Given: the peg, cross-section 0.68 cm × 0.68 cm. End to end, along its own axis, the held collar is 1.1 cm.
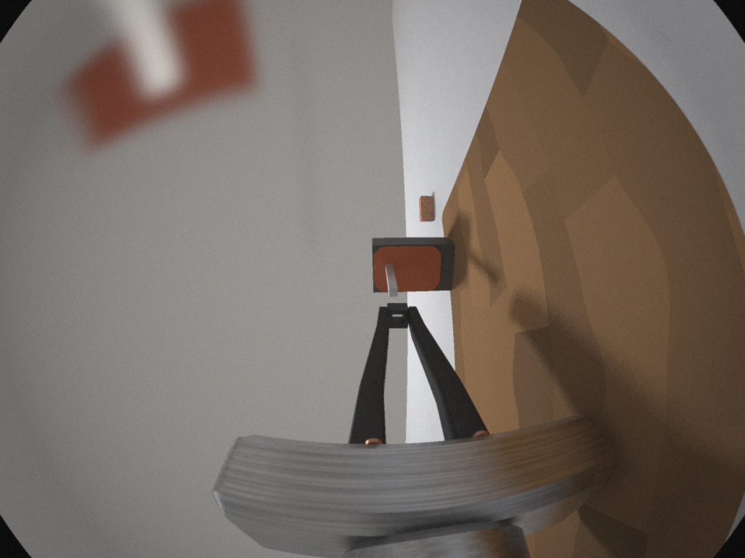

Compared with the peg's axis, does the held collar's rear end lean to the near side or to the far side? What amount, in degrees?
0°
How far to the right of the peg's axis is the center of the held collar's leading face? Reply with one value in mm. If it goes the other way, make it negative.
0.2
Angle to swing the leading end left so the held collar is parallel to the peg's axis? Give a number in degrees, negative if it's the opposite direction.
0
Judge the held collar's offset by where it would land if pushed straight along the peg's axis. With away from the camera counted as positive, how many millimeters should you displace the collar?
-3.5 mm
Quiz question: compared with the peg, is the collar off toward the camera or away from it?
Away from it
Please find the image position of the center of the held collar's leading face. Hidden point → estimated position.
(396, 311)
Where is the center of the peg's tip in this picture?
(393, 292)
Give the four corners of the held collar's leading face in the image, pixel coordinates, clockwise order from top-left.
(387, 302), (407, 302), (406, 320), (386, 320)
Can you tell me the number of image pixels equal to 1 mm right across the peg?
1.3
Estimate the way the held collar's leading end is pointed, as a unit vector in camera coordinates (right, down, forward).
[0.00, -0.37, 0.93]
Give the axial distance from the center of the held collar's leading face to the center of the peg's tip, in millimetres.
25.2
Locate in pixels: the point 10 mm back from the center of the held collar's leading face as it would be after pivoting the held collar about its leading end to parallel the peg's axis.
(397, 318)
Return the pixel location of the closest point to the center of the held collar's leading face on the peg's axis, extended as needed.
(395, 307)
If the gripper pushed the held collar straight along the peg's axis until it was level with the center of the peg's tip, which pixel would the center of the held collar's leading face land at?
(394, 296)
